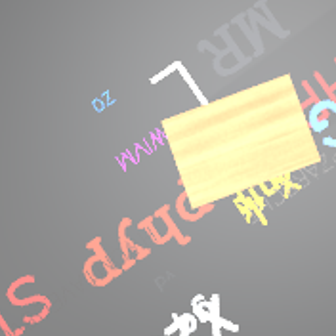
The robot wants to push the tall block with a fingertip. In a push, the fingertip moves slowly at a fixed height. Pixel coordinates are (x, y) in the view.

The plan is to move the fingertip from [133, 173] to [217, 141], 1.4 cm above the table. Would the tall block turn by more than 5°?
No.
